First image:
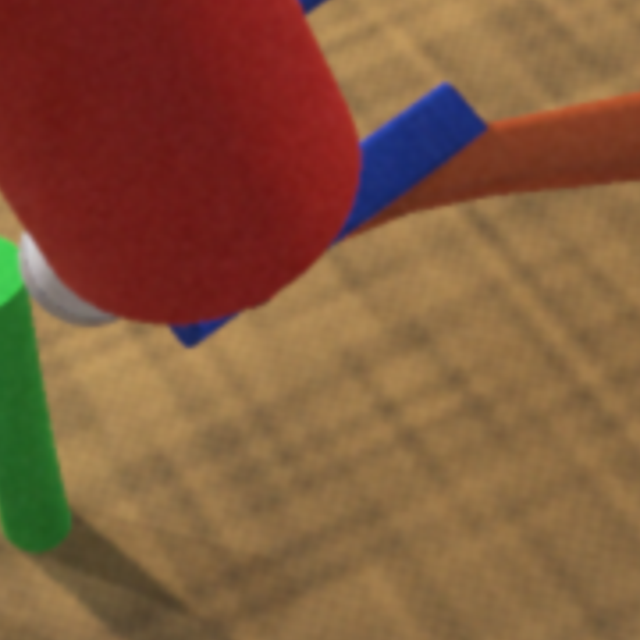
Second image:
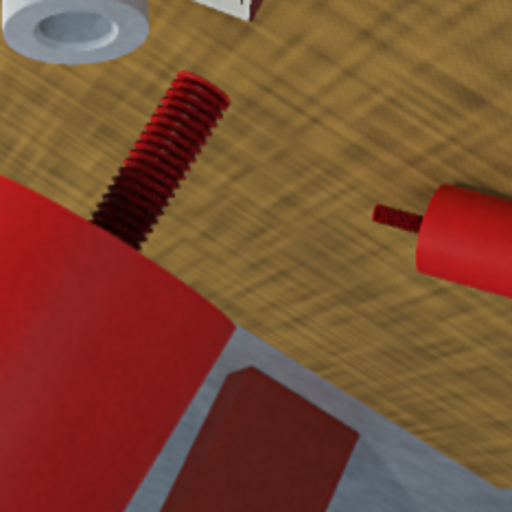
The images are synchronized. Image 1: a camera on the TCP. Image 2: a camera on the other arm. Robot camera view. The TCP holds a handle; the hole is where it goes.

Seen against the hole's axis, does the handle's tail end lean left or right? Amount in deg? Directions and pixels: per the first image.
28° left
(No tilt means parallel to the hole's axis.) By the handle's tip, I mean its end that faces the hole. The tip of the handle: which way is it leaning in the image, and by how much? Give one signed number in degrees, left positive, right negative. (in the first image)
-28°
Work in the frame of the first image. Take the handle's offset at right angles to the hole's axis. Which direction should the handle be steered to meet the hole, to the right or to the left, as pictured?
It should be steered to the left.
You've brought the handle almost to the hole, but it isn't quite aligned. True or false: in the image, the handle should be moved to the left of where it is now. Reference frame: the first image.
True
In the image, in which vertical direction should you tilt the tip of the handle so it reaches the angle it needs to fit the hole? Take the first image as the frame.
Up
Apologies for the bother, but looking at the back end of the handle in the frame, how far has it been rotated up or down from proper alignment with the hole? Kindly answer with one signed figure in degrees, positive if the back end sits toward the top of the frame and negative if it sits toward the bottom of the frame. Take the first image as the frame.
+18°
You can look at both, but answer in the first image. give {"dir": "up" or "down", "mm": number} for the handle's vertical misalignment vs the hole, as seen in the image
{"dir": "down", "mm": 9}
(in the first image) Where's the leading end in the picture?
(249, 281)
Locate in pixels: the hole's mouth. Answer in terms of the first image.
(136, 202)
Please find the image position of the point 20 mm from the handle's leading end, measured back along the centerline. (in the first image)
(182, 163)
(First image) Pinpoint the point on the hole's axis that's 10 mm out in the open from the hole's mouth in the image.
(161, 173)
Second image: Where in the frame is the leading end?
(204, 86)
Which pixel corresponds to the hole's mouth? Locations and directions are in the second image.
(75, 32)
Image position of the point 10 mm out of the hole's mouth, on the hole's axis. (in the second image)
(77, 128)
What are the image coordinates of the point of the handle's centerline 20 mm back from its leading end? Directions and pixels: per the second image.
(92, 270)
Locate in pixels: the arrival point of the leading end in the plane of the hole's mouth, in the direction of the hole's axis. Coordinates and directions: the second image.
(201, 26)
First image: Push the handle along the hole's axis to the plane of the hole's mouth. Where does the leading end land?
(230, 296)
